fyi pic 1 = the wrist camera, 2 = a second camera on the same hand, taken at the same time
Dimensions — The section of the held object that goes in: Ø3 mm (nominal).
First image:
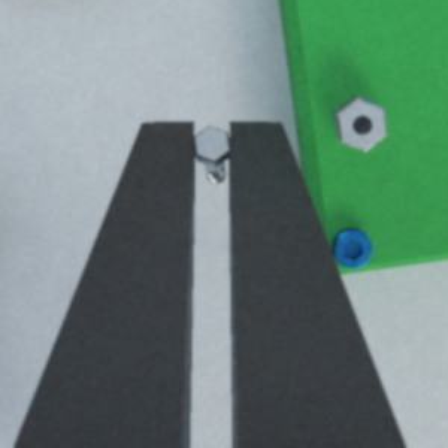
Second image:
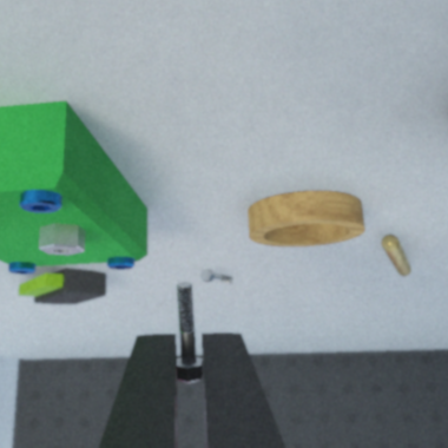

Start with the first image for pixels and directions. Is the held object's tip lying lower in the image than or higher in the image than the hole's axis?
Lower
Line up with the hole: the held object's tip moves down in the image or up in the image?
Up
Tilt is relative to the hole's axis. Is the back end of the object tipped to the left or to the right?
left
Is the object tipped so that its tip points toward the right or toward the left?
Its tip points toward the right.
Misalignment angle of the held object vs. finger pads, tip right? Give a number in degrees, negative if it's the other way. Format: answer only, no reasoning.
2
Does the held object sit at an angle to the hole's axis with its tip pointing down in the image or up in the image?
Down
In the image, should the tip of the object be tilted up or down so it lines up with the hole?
up
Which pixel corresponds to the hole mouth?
[362, 125]
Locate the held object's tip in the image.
[216, 175]
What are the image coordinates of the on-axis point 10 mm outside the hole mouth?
[375, 135]
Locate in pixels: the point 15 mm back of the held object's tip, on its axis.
[212, 148]
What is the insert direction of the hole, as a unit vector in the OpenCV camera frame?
[0.00, -0.10, 0.99]
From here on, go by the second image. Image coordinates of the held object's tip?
[184, 284]
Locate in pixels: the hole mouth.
[61, 250]
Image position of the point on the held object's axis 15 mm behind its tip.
[189, 364]
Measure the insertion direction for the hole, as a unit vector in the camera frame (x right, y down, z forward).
[-0.02, -0.94, 0.35]
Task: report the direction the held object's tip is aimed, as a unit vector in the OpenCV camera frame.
[-0.06, -0.99, -0.10]
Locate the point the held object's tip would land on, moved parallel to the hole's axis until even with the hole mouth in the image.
[183, 240]
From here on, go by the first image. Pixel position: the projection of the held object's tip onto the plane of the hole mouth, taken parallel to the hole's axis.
[216, 165]
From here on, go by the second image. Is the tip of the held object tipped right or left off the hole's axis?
Left
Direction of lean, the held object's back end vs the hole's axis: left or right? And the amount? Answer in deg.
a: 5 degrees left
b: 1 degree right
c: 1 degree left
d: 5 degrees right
d
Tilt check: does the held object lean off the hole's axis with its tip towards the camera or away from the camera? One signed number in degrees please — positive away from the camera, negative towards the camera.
-26
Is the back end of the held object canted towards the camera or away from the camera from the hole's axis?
Away
